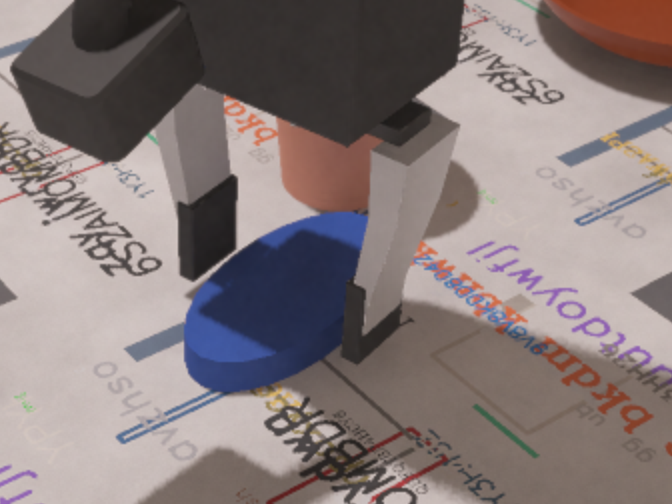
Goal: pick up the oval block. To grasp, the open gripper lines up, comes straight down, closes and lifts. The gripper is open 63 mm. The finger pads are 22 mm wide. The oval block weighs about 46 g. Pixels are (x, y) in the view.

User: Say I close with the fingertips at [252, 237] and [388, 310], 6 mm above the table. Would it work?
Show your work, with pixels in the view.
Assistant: Way in: clear.
The fingers overlap it by 7 mm from their tips.
Width at the pads: 49 mm
Once gripped, the pads press on it about 5° from head-on.
Weight: about 46 g
Center of mass: [288, 297], 18 mm horizontally from the middle of where it's gripped
The pads can hold that.
Answer: Yes.
